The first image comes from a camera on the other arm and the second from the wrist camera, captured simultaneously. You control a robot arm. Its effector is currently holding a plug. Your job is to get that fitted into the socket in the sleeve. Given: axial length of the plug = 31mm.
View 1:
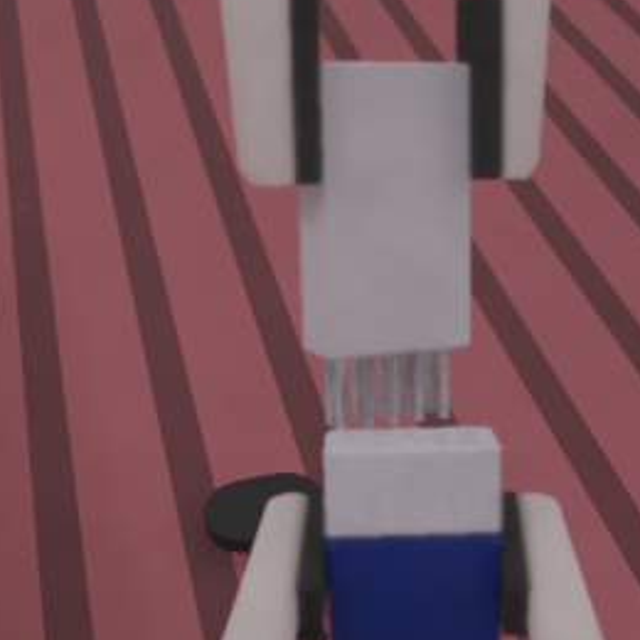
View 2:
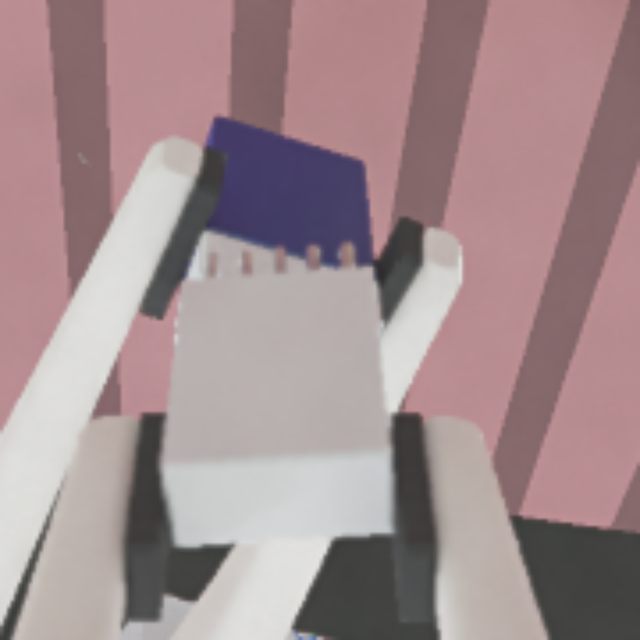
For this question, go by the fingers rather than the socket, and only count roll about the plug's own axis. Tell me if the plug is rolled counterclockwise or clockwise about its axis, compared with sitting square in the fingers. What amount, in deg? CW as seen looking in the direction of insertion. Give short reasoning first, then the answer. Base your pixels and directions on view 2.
Across its tip, its midline runs from (208, 273) to (353, 263)
Square in the fingers, that would run from (207, 268) to (353, 268)
So it's rolled about 5° counterclockwise
=> 5° counterclockwise
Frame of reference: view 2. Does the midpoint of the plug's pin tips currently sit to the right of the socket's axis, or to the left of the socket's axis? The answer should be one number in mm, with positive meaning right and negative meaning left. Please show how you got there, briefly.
Tip at (280, 268), socket at (277, 340)
Gap along the axis ≈ 0.2 mm
Pushed straight in, it lands at (280, 267)
Its miss has a component of 2.8 px right
Scale that way ≈ 13.01 px/mm
Offset = 2.8 / 13.01 = 0.2 mm
=> 0.2
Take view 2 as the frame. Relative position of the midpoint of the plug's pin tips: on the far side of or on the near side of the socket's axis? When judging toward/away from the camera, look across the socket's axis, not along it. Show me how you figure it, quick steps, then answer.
View 2: tip at (280, 268), socket at (277, 340)
View 1: tip at (388, 420), socket at (411, 437)
Let g be the gap along the axis, d the offset away from view 2's camera, and s the offset to the right in view 2
s ≈ 0.2 mm
In view 2 it looks -5.5 mm out along the axis: 0.49 g + 0.87 d = -5.5
In view 1 it looks 1.6 mm out along the axis: 0.97 g - 0.23 d + 0.09 s = 1.6
Solving: g = 0.1 mm, d = -6.4 mm
=> near side
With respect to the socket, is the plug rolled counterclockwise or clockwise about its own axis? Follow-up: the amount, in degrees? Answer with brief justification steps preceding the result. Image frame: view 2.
Across its tip, its midline runs from (208, 273) to (353, 263)
Matched to the socket, that would run from (211, 247) to (349, 289)
So it's rolled about 23° counterclockwise
=> 23° counterclockwise
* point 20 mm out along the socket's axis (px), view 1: (407, 203)
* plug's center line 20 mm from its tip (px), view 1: (384, 198)
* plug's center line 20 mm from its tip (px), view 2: (280, 404)
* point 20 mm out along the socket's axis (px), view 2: (276, 483)
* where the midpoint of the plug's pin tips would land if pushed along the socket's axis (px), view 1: (388, 421)
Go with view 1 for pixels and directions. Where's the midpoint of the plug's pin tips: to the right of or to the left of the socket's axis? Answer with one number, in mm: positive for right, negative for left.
-2.0
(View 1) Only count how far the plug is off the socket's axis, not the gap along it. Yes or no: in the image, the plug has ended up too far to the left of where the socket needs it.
Yes
